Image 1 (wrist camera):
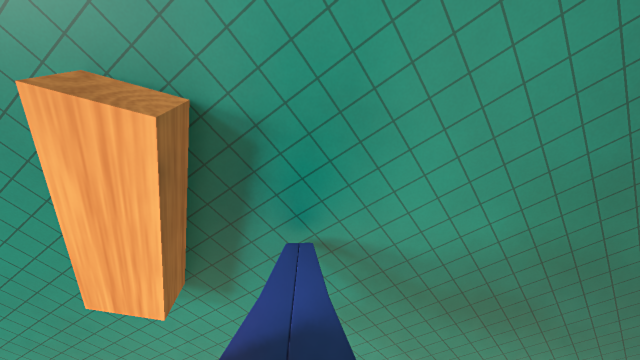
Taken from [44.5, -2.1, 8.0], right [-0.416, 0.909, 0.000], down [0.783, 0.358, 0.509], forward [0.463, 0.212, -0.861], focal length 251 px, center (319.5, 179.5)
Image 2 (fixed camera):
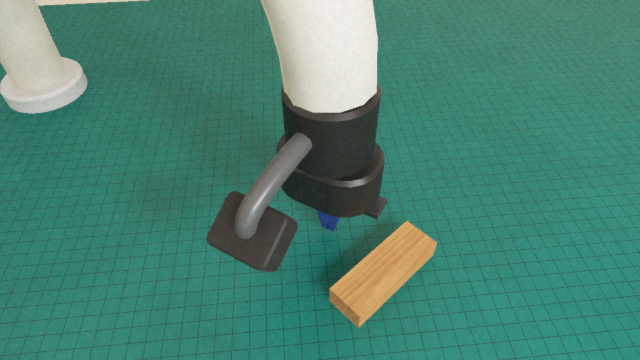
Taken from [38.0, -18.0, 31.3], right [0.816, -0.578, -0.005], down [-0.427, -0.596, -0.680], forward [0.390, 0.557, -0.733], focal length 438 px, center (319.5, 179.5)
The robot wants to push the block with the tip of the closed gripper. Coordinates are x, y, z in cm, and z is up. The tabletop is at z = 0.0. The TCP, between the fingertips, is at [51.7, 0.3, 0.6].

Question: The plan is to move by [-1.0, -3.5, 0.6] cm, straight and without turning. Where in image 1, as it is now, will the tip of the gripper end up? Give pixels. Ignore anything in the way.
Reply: [214, 209]

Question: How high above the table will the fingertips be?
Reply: 1.2 cm

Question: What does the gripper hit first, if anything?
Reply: Nothing

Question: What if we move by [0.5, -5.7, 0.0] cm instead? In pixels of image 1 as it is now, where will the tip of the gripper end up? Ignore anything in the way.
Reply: [152, 208]

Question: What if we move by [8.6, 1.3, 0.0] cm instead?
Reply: [263, 350]
